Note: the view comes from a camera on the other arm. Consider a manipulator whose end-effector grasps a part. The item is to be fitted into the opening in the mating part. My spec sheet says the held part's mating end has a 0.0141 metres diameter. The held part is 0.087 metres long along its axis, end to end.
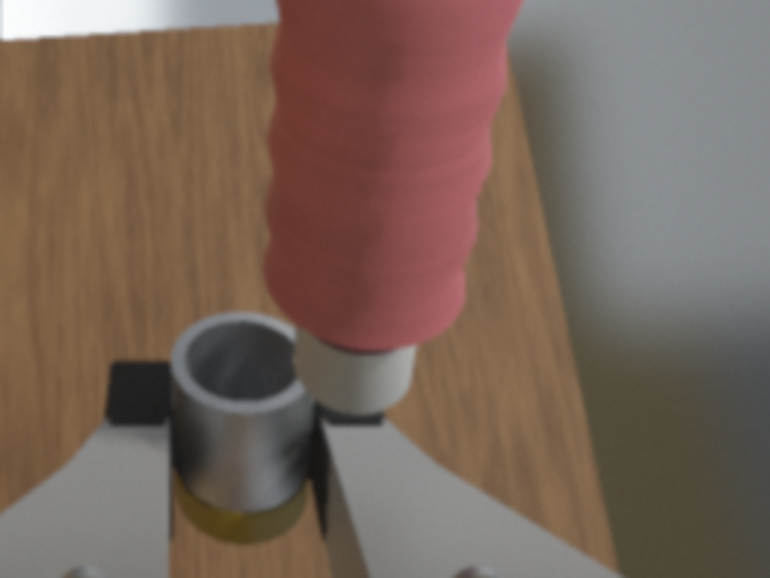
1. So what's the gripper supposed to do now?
Tilt the part's tail end 8° further from the camera, pivoting on its tip. Shift the part 13.7 mm to the left and 5.8 mm further from the camera. Then guide it straight in.
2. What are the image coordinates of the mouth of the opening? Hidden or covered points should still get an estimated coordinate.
[242, 359]
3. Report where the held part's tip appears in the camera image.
[351, 368]
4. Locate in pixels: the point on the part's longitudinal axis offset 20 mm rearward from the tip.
[365, 245]
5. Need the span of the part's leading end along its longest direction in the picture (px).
112
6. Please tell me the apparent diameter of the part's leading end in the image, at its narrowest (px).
85
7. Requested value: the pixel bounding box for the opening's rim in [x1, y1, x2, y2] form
[184, 320, 301, 402]
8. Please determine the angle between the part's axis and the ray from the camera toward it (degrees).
41
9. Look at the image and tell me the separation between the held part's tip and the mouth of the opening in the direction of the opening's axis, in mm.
5.2
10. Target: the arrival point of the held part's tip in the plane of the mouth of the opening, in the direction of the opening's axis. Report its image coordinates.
[348, 401]
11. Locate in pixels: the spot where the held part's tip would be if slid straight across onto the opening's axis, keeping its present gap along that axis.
[243, 327]
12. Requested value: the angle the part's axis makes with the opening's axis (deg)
8
